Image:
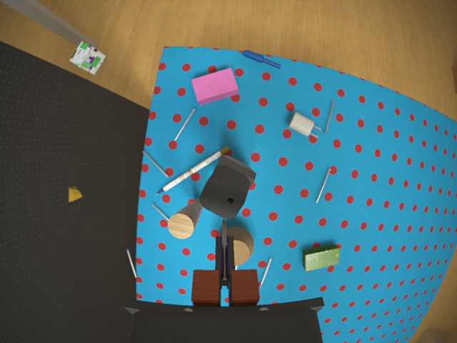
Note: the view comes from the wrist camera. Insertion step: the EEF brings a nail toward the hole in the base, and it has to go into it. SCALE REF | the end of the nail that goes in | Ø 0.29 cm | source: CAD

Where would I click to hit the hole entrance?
(230, 200)

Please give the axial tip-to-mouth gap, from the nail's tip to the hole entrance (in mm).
19 mm

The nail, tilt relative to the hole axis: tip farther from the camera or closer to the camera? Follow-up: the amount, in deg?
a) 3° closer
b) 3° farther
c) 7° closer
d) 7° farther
d

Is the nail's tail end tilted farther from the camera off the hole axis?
No

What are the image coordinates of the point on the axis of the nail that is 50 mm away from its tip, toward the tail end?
(224, 271)

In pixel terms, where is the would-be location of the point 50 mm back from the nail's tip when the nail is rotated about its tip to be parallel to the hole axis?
(201, 271)

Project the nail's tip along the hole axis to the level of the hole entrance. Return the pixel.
(229, 204)

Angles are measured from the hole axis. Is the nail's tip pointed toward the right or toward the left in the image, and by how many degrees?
Toward the left, 14°

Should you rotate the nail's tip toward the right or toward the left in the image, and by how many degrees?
Toward the right, 14°

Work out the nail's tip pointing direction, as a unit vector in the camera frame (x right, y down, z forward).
[0.00, -0.41, 0.91]

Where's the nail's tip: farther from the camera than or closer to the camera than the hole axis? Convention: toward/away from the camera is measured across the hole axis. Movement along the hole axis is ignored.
Farther

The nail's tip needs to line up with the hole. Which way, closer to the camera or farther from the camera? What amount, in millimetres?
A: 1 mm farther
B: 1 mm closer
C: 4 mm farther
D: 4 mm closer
D

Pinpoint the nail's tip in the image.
(223, 218)

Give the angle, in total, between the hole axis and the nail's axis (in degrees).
16°
